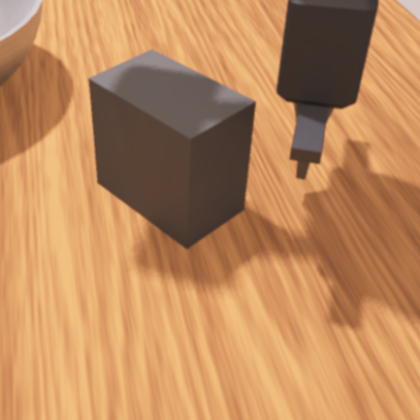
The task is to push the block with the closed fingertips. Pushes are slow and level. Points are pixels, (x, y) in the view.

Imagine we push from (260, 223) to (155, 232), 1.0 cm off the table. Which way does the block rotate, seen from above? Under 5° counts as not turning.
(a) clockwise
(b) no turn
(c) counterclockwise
a
